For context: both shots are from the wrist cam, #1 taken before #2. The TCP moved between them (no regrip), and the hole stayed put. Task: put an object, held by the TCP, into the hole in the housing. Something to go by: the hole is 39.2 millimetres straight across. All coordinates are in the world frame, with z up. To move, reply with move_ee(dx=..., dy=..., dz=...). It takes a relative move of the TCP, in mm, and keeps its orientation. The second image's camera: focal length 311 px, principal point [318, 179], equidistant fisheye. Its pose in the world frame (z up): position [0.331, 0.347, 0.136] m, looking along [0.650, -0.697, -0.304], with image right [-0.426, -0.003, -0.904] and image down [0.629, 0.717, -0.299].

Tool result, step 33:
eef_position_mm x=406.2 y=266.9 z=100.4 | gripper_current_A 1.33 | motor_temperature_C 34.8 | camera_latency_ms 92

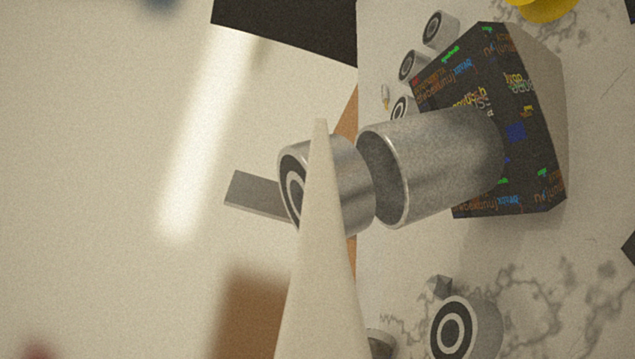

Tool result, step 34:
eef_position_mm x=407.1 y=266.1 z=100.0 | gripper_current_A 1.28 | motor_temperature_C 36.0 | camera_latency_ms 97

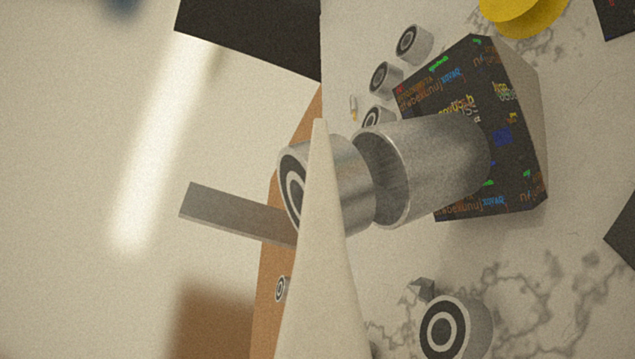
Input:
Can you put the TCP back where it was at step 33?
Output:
move_ee(dx=-0.9, dy=0.8, dz=0.4)
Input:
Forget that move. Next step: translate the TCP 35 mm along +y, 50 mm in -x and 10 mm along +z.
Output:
move_ee(dx=-50.0, dy=35.0, dz=10.0)
